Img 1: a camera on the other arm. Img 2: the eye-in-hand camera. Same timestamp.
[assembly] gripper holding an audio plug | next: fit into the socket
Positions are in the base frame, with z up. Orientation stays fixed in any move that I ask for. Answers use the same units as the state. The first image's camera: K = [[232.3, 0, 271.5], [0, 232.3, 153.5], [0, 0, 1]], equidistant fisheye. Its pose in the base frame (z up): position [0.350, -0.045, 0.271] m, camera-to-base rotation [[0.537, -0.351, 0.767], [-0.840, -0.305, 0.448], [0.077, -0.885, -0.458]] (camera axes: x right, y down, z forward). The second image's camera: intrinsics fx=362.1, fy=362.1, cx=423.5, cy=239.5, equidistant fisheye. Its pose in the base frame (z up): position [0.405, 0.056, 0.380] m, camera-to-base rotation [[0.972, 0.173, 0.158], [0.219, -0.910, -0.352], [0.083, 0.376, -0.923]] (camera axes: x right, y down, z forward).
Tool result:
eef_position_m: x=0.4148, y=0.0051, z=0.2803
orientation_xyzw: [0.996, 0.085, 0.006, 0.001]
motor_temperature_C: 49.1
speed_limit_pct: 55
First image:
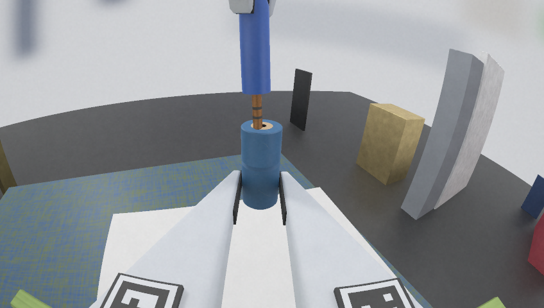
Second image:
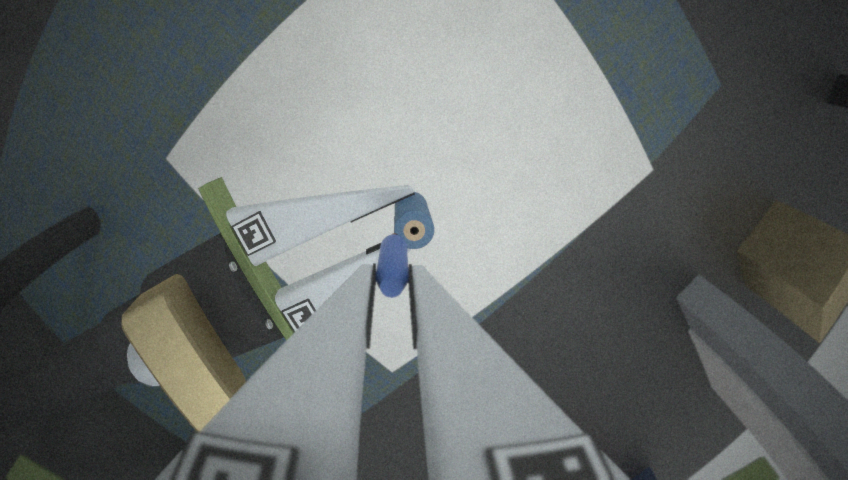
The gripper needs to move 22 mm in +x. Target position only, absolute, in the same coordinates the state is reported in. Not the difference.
x=0.4368, y=0.0051, z=0.2803
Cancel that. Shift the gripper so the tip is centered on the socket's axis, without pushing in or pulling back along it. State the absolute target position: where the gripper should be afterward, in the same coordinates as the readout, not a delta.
x=0.4226, y=0.0087, z=0.2803
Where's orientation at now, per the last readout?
[0.996, 0.085, 0.006, 0.001]
